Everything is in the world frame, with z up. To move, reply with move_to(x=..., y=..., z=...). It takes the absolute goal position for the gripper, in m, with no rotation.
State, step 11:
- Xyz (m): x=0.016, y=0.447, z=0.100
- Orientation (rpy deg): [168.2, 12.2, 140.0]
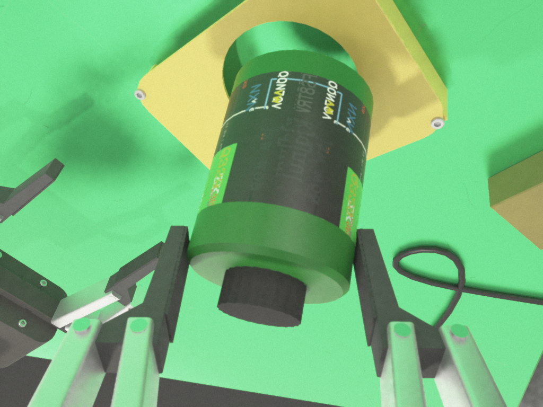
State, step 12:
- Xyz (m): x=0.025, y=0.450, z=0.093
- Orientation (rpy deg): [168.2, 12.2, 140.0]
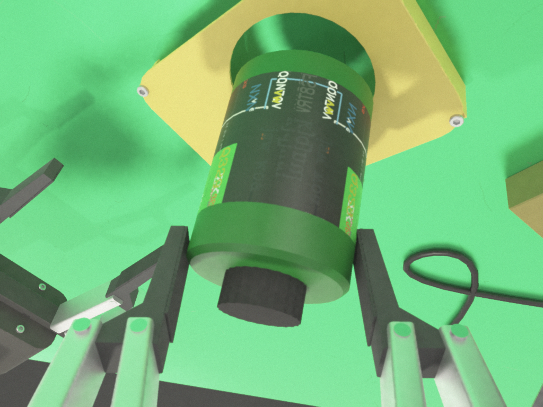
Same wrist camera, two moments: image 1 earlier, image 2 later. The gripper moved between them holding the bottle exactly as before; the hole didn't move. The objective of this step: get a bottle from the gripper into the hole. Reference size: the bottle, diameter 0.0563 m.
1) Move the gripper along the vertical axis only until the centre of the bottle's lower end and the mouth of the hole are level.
move_to(x=0.025, y=0.450, z=0.086)

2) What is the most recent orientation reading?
[168.2, 12.2, 140.0]
